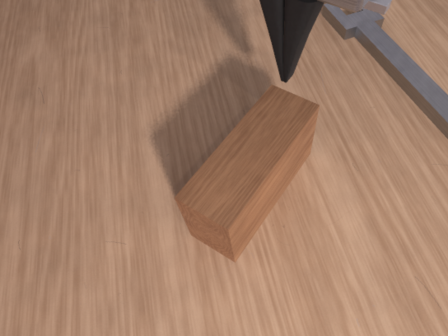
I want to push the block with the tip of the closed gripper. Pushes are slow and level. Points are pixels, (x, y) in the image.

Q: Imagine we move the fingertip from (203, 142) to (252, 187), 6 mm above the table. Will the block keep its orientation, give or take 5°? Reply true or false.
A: true
